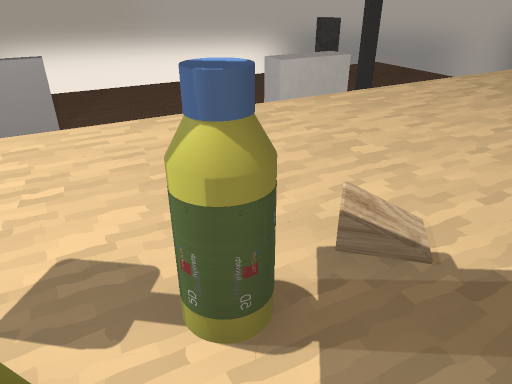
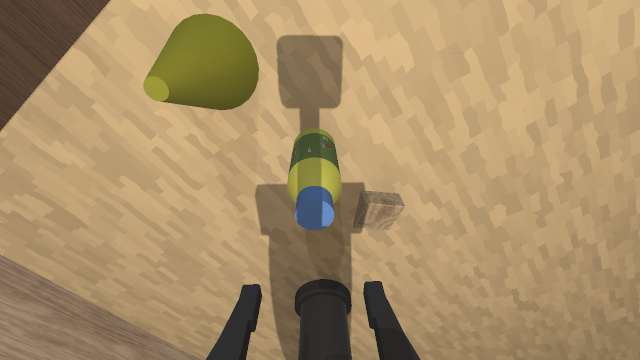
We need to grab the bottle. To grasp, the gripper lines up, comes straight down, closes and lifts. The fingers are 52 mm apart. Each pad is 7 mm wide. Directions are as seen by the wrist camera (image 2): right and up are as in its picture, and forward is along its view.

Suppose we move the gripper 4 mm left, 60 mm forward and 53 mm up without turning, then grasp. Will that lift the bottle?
No.

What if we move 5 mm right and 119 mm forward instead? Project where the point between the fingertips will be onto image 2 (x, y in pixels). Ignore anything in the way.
[321, 237]

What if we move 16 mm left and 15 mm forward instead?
[285, 276]

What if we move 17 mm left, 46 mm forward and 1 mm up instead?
[289, 258]

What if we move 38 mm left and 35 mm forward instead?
[254, 266]

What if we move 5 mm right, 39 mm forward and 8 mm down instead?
[322, 276]

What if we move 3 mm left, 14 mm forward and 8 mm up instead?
[307, 264]

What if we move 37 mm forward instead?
[314, 265]

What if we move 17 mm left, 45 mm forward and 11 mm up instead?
[289, 244]
